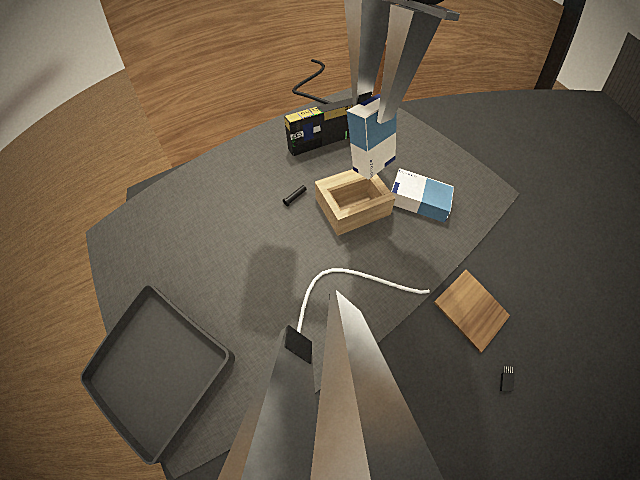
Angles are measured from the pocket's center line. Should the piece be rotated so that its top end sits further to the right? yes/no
yes
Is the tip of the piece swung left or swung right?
It's swung right.
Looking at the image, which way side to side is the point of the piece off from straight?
Right
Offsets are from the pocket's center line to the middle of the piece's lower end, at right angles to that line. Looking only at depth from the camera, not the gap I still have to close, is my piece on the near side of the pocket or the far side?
It's on the far side.
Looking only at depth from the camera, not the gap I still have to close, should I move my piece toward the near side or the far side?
Toward the near side.
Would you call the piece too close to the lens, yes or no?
No
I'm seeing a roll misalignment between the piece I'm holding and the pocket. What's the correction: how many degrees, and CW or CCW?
17° CW
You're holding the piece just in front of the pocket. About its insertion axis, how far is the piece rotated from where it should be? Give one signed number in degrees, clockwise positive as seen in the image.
-17°
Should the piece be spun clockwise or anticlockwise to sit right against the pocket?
clockwise
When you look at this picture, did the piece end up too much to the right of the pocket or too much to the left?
right
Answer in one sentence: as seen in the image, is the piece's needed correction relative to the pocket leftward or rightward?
Its needed correction is leftward.
